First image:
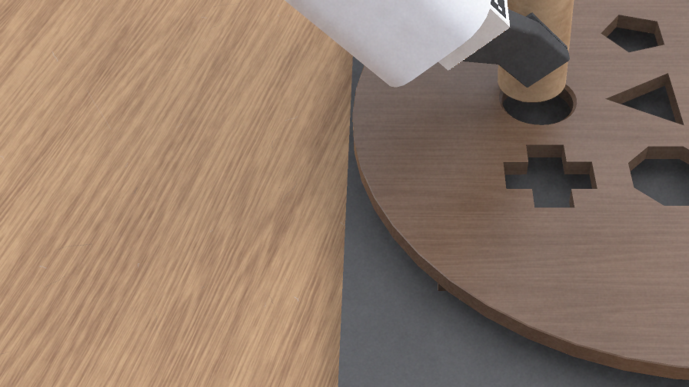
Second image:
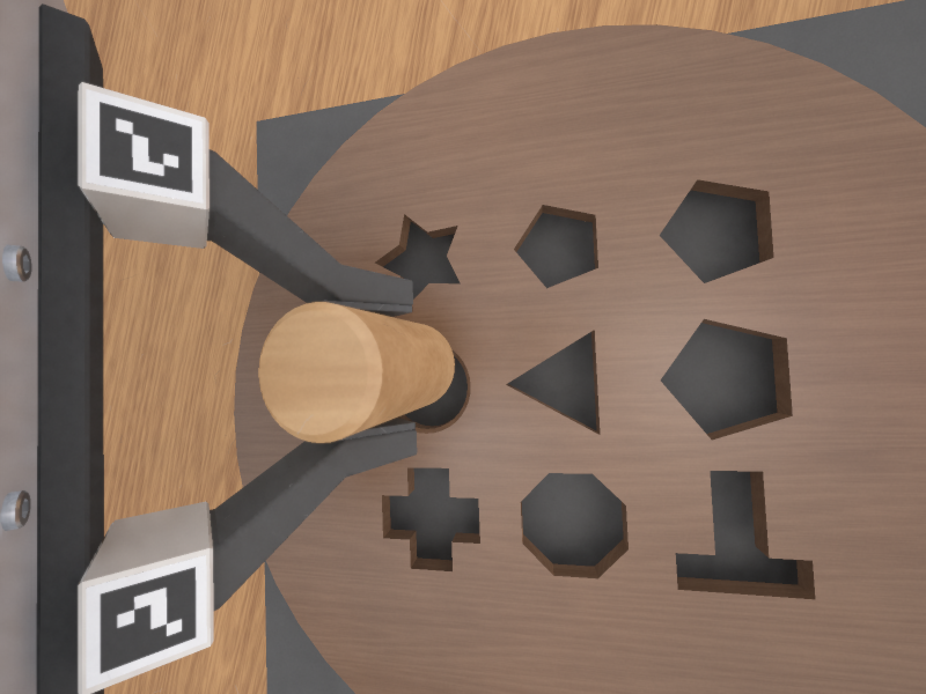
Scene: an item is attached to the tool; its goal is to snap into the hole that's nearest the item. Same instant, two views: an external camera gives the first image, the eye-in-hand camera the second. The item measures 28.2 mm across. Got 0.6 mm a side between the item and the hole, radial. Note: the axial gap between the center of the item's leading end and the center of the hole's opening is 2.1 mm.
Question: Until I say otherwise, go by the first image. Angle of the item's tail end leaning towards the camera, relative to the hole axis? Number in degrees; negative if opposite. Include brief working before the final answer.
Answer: If it were straight, the item would be seen about 51° from end-on
It's seen about 50° from end-on
Its tail end leans 51 - 50 = 1° towards the camera, so its leading end points away from the camera
So: 1
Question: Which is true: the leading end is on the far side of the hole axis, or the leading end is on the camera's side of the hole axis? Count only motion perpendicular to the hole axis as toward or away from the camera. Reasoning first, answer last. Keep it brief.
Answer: The first image: leading end at (531, 83), hole at (537, 99)
The second image: leading end at (416, 365), hole at (424, 386)
Let g be the gap along the axis, d the offset away from the first image's camera, and s the offset to the right in the first image
s ≈ -3.4 mm
In the first image it looks 6.2 mm out along the axis: 0.77 g + 0.64 d = 6.2
In the second image it looks -7.9 mm across the axis (down is positive): -0.92 d + 0.39 s = -7.9
Solving: g = 2.1 mm, d = 7.1 mm
So: Far side
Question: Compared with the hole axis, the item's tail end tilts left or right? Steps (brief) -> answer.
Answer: Leading end at (531, 83)
30 mm back along its center line: (535, 25)
If it were straight, that would be at (538, 25)
The difference has a component of 3.7 px left
At about 2.54 px/mm, that's 3.7 / 2.54 = 1.5 mm
Its tail end leans asin(1.5 / 30) = 3° that way, so its leading end points right
So: Left
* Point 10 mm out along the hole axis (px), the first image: (540, 80)
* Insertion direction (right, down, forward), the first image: [0.04, 0.70, 0.72]
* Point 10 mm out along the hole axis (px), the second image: (415, 389)
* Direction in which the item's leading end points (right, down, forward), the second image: [0.24, 0.02, 0.97]
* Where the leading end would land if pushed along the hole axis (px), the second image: (418, 364)
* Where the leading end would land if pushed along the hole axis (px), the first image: (530, 87)
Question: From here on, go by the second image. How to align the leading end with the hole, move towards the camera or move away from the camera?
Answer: Towards
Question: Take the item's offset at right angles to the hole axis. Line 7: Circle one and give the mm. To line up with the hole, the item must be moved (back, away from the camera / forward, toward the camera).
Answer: Forward, toward the camera, 1.2 mm
